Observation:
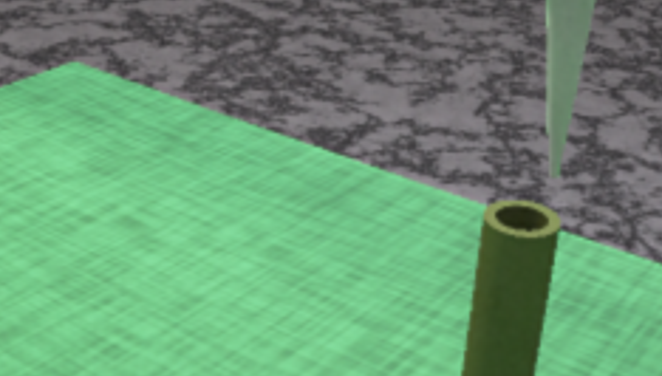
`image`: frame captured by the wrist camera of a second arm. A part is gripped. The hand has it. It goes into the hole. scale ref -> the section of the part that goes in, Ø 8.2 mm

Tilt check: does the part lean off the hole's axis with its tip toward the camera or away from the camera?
away
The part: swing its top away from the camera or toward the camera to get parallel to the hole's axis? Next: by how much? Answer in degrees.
away, 4°
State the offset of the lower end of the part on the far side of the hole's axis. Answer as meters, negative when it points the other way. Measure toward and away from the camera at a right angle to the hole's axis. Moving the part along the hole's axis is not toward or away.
0.0028
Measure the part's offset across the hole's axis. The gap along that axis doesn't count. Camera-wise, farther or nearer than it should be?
Farther
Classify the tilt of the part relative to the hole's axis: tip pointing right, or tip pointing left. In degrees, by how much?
right, 2°
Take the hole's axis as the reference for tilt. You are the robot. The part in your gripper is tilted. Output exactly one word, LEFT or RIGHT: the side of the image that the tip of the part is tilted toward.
RIGHT
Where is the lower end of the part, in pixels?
[553, 175]
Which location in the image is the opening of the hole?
[522, 218]
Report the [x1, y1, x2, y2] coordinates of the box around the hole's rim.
[495, 205, 549, 231]
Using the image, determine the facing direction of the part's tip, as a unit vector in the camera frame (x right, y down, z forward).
[-0.02, 0.91, 0.40]
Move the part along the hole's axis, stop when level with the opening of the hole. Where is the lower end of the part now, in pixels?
[547, 213]
